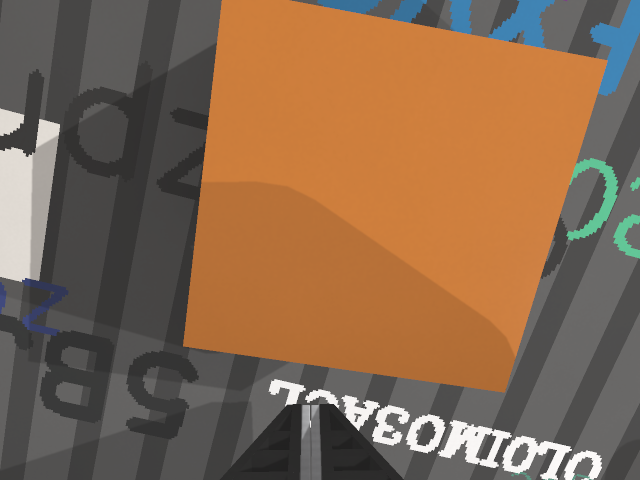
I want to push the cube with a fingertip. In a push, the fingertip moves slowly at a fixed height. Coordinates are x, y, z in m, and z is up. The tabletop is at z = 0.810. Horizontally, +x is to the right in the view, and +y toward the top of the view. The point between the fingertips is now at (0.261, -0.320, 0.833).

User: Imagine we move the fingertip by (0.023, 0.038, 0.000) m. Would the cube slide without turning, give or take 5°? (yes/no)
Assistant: no

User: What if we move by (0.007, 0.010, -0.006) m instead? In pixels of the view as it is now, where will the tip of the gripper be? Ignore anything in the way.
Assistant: (339, 376)

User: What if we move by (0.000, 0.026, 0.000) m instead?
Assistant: (310, 327)
